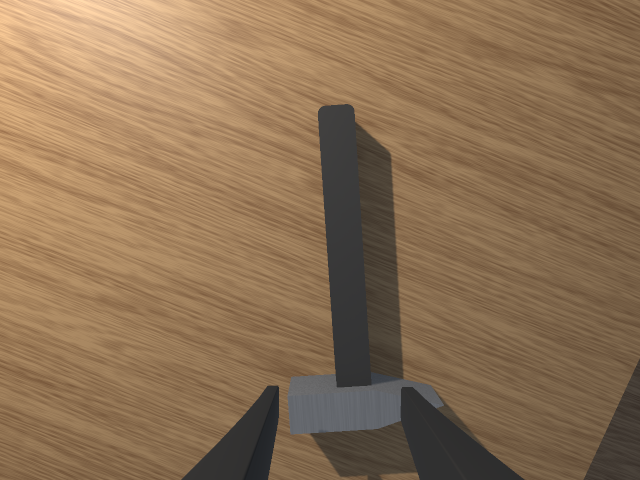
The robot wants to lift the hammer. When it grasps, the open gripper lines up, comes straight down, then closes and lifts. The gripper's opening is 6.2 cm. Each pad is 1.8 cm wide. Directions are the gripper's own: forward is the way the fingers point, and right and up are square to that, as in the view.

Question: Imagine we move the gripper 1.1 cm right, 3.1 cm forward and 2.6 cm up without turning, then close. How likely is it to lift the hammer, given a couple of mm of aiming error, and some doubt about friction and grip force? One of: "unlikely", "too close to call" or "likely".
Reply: likely

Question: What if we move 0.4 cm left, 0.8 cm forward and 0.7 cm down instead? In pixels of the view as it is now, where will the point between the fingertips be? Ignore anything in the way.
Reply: [330, 406]

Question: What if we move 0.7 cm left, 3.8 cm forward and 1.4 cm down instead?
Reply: [325, 389]

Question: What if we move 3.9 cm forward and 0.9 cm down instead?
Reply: [336, 381]
